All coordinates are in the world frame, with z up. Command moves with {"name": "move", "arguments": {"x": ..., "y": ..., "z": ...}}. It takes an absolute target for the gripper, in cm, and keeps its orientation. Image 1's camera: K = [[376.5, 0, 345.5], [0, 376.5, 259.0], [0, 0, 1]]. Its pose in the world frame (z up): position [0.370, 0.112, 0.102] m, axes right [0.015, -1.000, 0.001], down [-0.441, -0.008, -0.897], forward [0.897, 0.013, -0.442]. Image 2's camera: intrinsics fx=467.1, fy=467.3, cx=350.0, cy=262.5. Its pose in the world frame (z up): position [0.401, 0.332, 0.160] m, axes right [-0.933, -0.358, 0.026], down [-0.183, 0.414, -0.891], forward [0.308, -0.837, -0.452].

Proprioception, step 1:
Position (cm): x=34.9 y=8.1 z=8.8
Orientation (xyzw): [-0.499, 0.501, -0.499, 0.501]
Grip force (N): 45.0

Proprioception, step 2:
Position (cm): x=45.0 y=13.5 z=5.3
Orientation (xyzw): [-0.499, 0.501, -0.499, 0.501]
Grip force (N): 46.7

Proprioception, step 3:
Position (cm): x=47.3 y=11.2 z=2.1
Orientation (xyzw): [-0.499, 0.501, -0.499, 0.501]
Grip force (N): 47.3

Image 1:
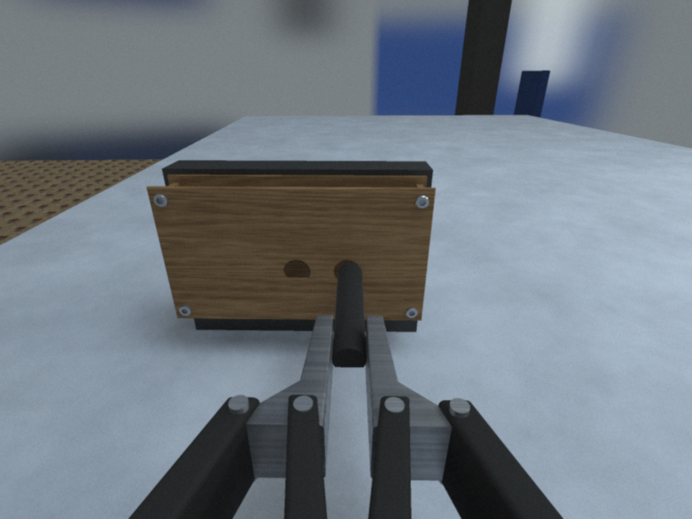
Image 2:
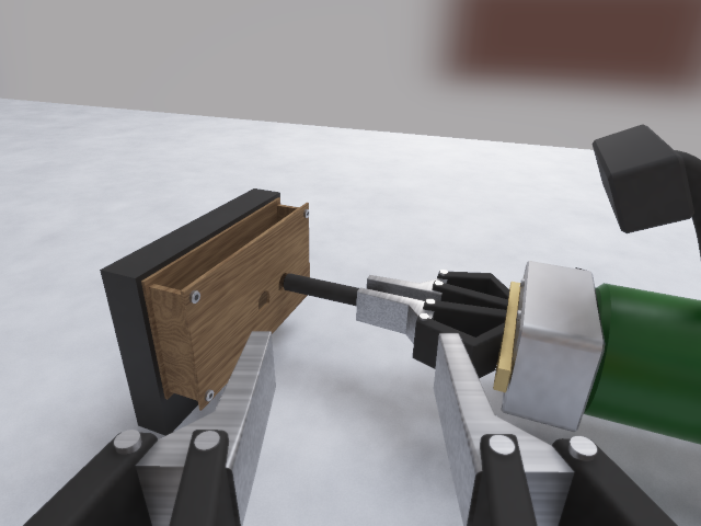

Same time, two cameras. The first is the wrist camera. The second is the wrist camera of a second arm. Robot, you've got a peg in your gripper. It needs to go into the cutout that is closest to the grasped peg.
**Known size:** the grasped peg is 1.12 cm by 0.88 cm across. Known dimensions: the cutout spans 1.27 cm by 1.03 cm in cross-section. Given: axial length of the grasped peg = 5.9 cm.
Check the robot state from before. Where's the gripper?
x=47.3 y=11.2 z=2.1

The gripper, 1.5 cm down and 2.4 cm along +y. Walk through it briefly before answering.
Now at x=47.3 y=11.2 z=2.1
Move by x=0.0 y=2.4 z=-1.5
x: 47.3 + 0.0 = 47.3
y: 11.2 + 2.4 = 13.6
z: 2.1 - 1.5 = 0.6
Final answer: {"name": "move", "arguments": {"x": 47.3, "y": 13.6, "z": 0.6}}
